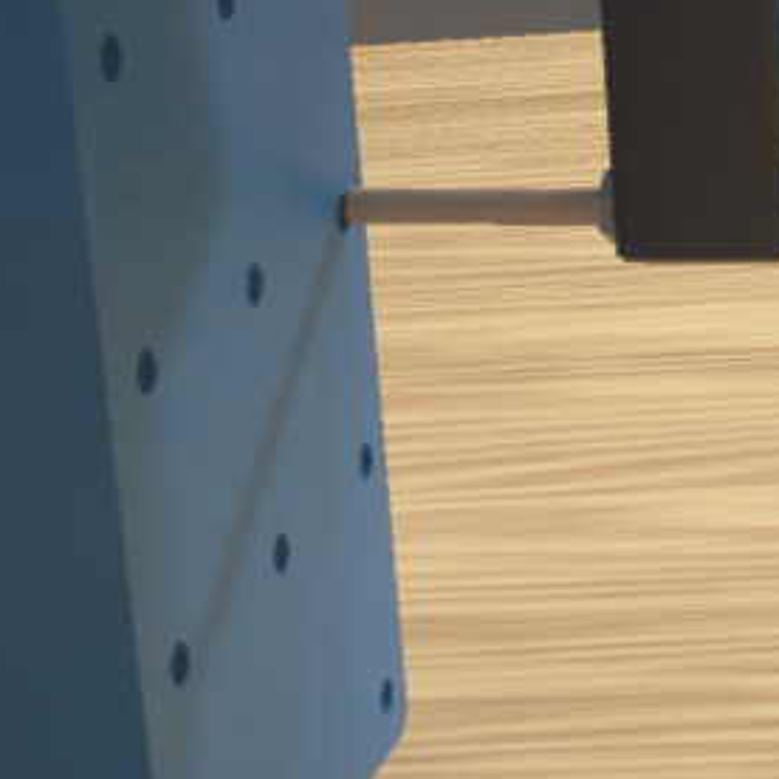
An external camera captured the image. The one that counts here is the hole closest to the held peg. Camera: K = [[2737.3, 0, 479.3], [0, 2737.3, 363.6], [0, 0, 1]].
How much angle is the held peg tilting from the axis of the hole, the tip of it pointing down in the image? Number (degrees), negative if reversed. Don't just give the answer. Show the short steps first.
Tip at [347, 206]
30 mm back along its center line: [592, 206]
If it were straight, that would be at [592, 206]
The difference has a component of 0.0 px up in the image
At about 8.67 px/mm, that's 0.0 / 8.67 = 0.0 mm
Its tail end leans asin(0.0 / 30) = 0° that way
Answer: 0

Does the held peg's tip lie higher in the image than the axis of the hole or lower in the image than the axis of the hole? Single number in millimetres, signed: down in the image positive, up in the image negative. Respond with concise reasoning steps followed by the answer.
Tip at [347, 206], hole at [343, 213]
Gap along the axis ≈ 0.1 mm
Pushed straight in, it lands at [346, 206]
Its miss has a component of 7.1 px up in the image
Scale that way ≈ 8.45 px/mm
Offset = 7.1 / 8.45 = 0.8 mm
Answer: -0.8
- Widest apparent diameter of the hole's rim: 40 px
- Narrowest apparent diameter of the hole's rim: 13 px
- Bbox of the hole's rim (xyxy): [337, 193, 350, 233]
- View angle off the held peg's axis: 71°
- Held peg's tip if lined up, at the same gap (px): [344, 213]
